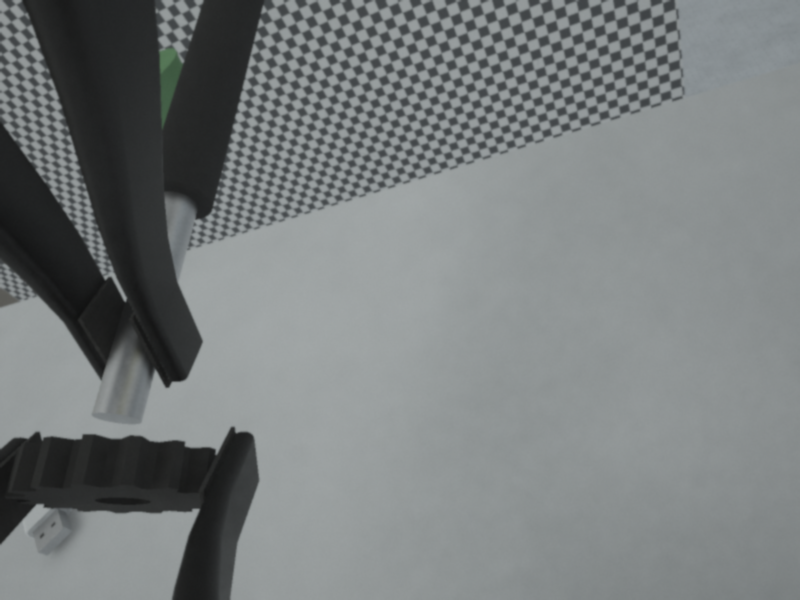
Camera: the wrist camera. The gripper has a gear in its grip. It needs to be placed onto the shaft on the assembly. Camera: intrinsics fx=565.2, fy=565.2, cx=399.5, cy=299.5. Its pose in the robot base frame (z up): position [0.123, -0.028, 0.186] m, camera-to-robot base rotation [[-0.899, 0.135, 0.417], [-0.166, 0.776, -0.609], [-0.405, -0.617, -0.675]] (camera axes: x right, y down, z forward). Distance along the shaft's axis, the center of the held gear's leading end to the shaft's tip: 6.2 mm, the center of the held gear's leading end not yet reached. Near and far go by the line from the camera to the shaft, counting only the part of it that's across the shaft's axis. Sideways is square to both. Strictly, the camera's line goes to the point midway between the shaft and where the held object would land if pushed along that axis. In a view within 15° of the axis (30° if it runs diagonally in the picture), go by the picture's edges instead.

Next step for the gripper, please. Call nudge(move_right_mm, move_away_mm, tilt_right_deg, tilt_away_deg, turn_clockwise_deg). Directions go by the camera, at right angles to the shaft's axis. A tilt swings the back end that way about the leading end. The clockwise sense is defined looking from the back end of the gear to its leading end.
nudge(-4.1, -1.7, -4, 4, 0)

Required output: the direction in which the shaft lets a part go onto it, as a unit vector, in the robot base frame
[0.00, -0.97, 0.24]

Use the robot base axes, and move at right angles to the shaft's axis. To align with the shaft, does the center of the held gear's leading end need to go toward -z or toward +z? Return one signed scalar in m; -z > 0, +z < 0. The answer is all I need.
-0.0042

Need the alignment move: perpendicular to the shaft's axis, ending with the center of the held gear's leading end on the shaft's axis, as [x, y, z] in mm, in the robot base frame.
[1.2, 1.0, 4.2]

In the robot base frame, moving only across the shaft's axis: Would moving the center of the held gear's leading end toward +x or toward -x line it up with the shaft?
+x

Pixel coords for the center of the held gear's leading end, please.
(131, 457)

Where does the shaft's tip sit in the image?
(116, 418)

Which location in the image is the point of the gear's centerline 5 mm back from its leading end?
(126, 486)

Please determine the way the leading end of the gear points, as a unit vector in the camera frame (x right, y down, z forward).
[-0.03, -0.89, 0.46]

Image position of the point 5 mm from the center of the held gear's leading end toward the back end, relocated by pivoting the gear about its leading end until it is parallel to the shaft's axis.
(123, 486)

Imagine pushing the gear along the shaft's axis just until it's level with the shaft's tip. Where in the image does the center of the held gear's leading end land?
(140, 424)
